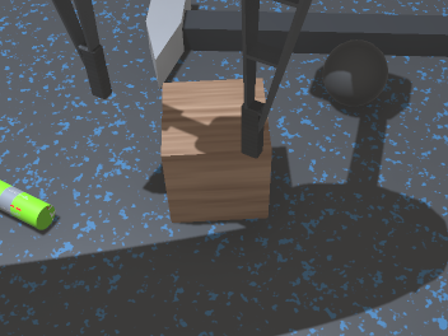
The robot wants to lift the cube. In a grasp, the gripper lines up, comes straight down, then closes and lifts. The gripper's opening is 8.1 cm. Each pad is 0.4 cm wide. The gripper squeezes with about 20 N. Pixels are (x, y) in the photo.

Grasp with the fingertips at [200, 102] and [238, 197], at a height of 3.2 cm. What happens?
It's held firmly, and lifts cleanly.
